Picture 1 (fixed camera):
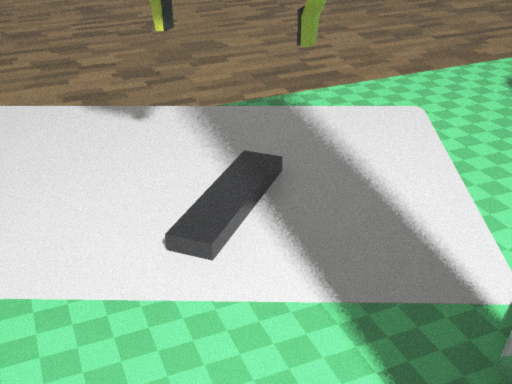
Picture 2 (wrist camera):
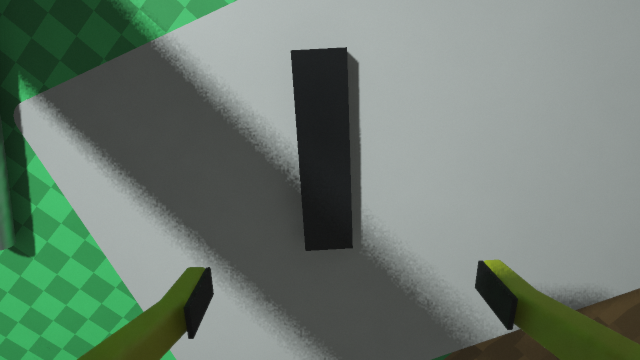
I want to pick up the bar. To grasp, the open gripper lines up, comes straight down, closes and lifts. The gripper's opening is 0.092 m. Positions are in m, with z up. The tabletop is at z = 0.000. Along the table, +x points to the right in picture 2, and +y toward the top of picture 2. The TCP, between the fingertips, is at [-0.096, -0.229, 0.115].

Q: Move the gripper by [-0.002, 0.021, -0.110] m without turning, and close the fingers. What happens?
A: It's held firmly, and lifts cleanly.

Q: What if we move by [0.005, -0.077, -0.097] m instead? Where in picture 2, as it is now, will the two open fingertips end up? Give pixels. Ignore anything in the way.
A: [270, 297] and [403, 293]

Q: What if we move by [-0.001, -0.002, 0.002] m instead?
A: [208, 288] and [474, 282]
